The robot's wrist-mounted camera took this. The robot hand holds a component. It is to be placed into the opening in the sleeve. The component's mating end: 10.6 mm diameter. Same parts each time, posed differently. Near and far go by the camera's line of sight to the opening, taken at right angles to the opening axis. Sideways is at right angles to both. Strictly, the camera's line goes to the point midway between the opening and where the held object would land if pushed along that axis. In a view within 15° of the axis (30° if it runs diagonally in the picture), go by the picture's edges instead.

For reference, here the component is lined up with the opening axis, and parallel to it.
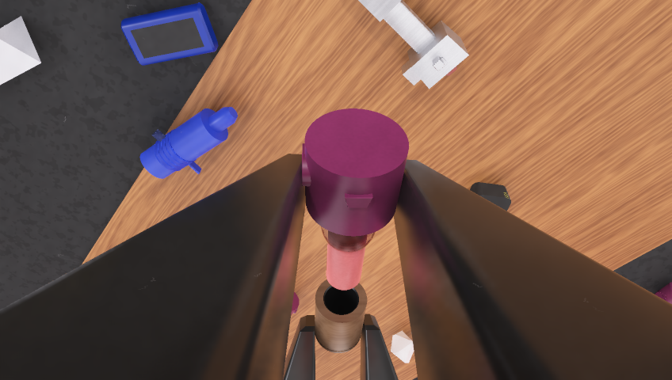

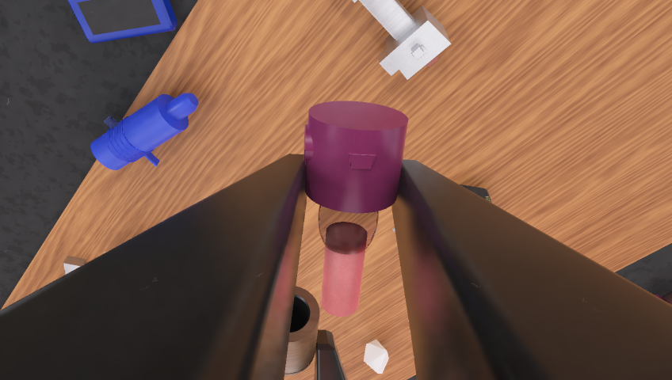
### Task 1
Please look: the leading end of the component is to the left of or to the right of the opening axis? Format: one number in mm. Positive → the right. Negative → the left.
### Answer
13.7

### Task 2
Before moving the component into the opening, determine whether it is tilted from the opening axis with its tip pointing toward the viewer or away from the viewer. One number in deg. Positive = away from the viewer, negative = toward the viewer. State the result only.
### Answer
-21

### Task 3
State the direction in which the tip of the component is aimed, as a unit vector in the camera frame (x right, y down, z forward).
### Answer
[-0.07, 0.90, 0.43]

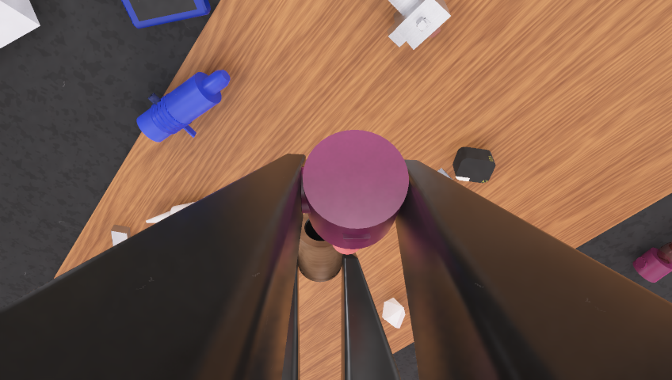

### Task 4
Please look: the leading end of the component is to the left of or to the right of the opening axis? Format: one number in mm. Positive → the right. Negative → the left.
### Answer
9.1

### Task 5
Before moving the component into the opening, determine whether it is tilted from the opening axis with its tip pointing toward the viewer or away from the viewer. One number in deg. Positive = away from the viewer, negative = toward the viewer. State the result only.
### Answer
21

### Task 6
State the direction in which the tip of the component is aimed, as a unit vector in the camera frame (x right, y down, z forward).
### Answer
[-0.01, 0.34, 0.94]

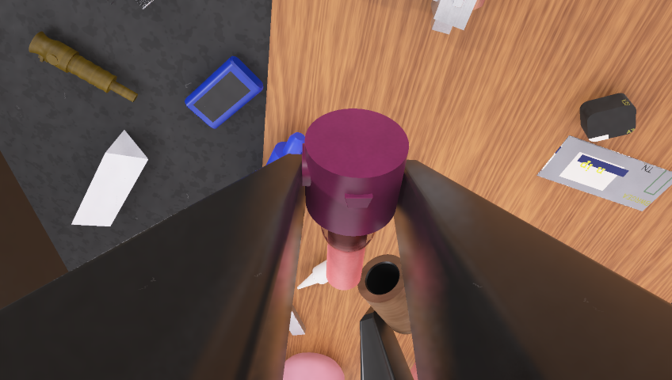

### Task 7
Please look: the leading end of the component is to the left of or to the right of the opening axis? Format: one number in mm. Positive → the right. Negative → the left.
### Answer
-8.6

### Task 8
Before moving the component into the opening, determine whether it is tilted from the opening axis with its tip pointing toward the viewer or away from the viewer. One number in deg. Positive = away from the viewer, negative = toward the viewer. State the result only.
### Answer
17

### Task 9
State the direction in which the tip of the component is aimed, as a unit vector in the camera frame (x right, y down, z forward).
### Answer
[-0.04, 0.68, 0.73]

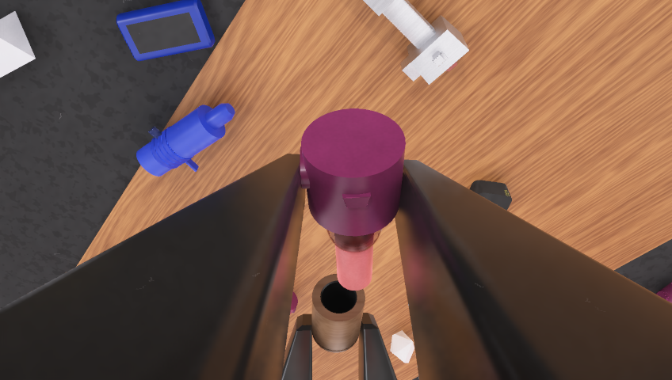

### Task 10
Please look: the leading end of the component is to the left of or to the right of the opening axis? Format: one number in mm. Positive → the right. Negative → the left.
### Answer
4.2

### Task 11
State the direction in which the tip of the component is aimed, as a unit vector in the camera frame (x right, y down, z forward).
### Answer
[0.04, 0.68, 0.73]
